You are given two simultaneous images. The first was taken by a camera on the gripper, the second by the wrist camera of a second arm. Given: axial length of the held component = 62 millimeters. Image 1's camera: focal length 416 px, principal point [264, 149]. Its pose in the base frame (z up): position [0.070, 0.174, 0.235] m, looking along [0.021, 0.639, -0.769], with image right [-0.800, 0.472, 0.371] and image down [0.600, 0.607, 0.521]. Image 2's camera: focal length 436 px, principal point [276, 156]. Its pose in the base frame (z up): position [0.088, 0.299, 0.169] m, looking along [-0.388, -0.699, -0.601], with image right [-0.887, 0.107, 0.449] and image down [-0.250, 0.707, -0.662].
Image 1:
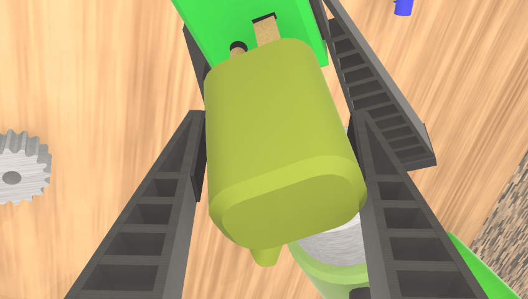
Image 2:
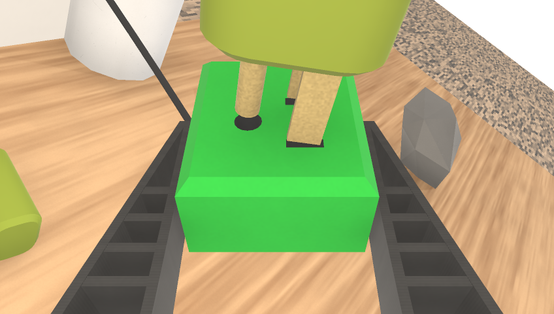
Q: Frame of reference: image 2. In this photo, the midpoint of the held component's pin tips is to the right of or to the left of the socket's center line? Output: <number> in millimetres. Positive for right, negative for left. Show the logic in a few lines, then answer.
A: Tip at [276, 115], socket at [277, 121]
Gap along the axis ≈ 1.5 mm
Pushed straight in, it lands at [276, 121]
Its miss has a component of 1.0 px left
Scale that way ≈ 5.03 px/mm
Offset = 1.0 / 5.03 = 0.2 mm
Final answer: -0.2

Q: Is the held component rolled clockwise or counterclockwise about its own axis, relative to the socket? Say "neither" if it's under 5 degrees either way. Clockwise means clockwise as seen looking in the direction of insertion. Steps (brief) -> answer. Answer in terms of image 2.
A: Across its tip, its midline runs from [235, 109] to [317, 121]
Matched to the socket, that would run from [234, 110] to [317, 120]
So it's rolled about 1° clockwise
Final answer: neither

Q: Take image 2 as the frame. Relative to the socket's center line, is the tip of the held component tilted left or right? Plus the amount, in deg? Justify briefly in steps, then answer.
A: Tip at [276, 115]
20 mm back along its center line: [296, 23]
If it were straight, that would be at [276, 21]
The difference has a component of 19.5 px right
At about 6.12 px/mm, that's 19.5 / 6.12 = 3.2 mm
Its tail end leans asin(3.2 / 20) = 9° that way, so its tip points left
Final answer: 9 degrees left
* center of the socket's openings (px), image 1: [256, 42]
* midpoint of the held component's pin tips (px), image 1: [255, 45]
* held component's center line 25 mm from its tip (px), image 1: [266, 97]
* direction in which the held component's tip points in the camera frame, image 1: [-0.13, -0.70, 0.70]
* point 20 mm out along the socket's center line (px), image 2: [277, 29]
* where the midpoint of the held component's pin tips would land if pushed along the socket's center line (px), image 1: [255, 43]
